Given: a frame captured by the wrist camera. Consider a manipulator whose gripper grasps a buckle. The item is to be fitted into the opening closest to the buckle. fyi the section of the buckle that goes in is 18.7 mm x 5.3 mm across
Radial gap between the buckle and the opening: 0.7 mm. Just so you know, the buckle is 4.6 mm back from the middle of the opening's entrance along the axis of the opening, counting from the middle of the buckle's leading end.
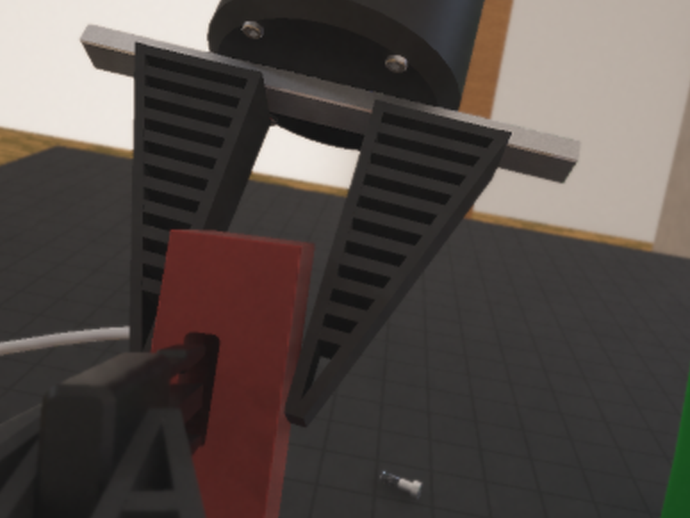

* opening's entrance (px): (194, 389)
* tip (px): (188, 394)
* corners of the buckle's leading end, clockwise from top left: (175, 344), (205, 344), (200, 445), (170, 444)
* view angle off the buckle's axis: 18°
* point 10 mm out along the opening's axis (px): (179, 403)
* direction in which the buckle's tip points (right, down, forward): [0.02, 0.16, 0.99]
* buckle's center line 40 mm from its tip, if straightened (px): (100, 469)

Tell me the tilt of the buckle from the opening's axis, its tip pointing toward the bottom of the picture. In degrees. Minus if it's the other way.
0

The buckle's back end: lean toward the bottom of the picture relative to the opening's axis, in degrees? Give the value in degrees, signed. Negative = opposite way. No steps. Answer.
0

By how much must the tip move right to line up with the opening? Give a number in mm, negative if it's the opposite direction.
0

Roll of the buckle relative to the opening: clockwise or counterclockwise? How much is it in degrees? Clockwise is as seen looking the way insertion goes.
counterclockwise, 6°

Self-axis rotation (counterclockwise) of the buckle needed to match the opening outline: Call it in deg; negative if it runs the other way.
-6
